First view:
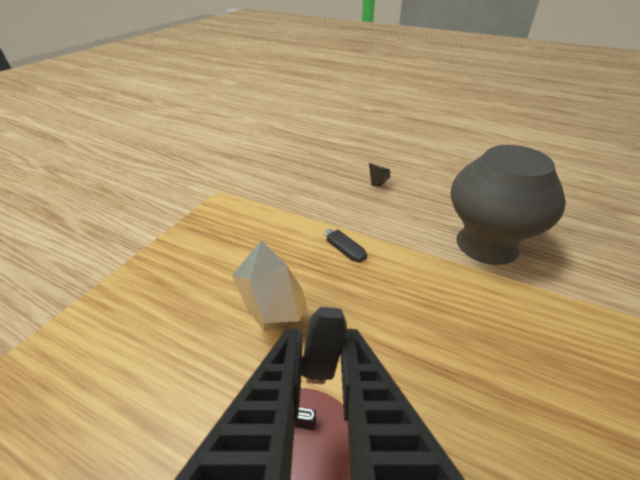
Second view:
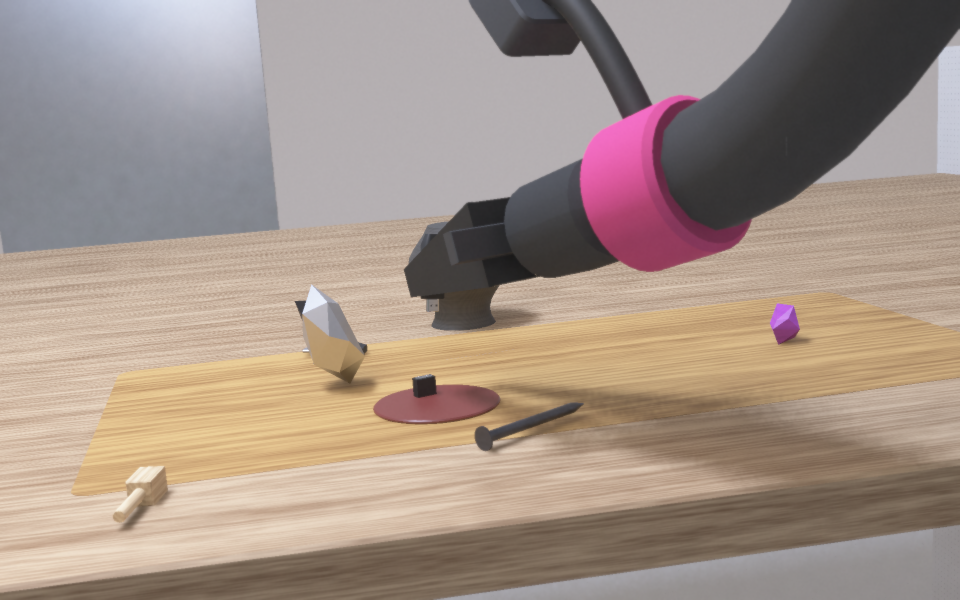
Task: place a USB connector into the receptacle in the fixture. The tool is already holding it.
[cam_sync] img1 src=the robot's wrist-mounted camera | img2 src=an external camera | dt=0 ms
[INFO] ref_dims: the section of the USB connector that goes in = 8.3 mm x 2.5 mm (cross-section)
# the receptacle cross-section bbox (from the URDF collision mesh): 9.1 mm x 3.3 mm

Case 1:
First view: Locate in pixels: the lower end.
(315, 381)

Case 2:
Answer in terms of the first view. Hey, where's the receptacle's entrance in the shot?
(302, 413)

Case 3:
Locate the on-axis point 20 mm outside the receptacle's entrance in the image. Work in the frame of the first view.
(300, 393)

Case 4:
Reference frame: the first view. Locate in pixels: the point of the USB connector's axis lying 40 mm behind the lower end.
(329, 317)

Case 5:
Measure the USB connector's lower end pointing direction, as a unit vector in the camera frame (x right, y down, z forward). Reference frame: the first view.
[-0.13, 0.78, 0.61]

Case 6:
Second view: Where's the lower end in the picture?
(432, 311)

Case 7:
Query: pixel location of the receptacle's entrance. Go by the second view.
(423, 376)

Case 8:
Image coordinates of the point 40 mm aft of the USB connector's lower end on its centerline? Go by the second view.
(432, 238)

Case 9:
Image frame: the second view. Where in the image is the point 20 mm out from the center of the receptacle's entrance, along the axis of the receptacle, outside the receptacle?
(421, 341)

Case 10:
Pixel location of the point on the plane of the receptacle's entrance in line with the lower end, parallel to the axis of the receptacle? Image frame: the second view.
(437, 374)

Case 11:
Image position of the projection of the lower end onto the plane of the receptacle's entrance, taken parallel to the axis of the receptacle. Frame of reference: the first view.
(317, 420)

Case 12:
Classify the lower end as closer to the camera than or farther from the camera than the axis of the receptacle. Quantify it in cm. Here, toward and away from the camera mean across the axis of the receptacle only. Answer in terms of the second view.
Farther, 0.15 cm

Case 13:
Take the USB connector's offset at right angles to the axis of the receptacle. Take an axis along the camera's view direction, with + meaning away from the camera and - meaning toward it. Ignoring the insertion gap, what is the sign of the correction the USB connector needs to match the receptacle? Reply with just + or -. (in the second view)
-

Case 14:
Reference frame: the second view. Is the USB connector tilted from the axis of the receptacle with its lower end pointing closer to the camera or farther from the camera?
Closer

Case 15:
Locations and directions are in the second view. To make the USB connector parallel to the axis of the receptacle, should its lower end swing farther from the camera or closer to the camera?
Farther

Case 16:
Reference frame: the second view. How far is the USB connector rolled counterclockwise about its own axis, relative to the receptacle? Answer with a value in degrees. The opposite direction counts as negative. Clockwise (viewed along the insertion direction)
9

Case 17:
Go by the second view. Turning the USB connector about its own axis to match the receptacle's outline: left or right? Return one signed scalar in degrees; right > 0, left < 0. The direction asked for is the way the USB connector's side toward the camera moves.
-9

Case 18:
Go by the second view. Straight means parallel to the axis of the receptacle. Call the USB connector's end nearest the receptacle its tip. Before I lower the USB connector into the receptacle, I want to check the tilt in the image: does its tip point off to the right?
No

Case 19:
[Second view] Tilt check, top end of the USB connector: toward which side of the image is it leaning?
Right
